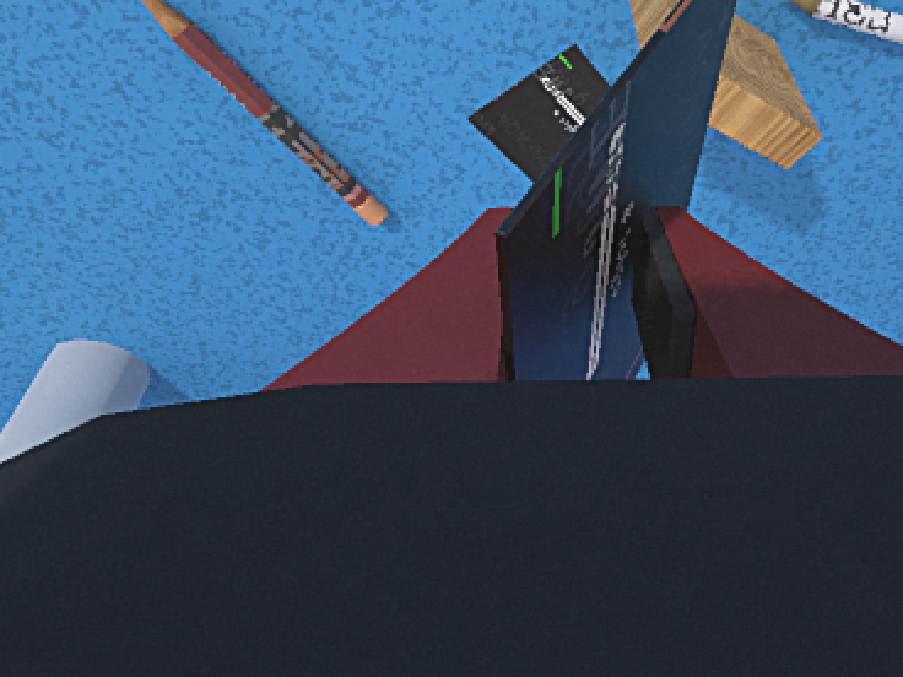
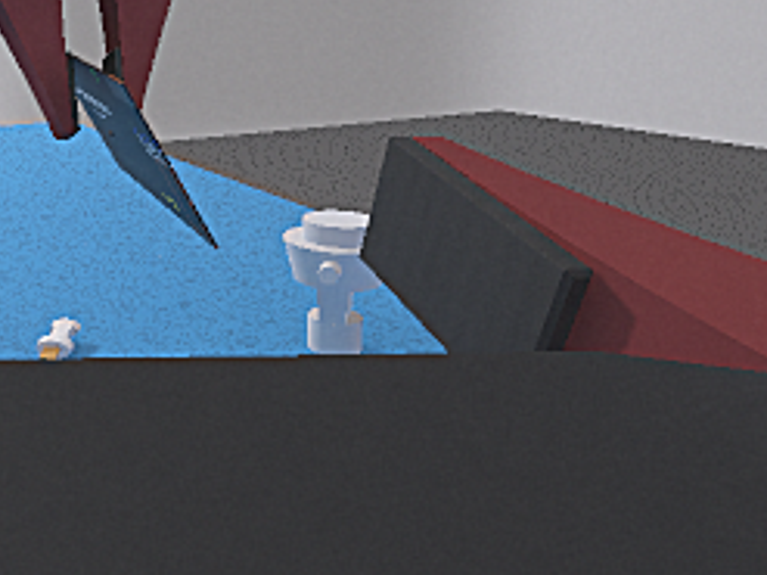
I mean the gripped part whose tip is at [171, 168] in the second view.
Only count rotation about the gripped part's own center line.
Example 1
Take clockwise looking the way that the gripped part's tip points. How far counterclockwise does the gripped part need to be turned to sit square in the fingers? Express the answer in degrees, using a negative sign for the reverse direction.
30

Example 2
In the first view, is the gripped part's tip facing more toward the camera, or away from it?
away

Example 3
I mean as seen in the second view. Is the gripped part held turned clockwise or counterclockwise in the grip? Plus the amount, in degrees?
counterclockwise, 30°

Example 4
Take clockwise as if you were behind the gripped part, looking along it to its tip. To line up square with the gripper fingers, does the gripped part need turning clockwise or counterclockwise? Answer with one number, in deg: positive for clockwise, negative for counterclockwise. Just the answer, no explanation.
-30

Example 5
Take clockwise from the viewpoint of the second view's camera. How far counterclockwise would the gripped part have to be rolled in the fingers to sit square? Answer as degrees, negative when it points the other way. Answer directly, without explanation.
-30
